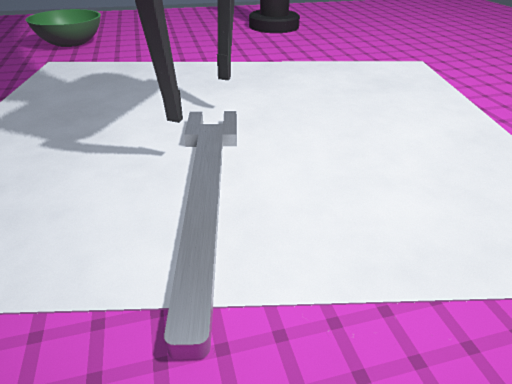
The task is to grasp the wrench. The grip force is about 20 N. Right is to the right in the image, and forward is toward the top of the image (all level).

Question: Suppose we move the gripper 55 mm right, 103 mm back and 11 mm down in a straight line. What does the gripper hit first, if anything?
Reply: Nothing
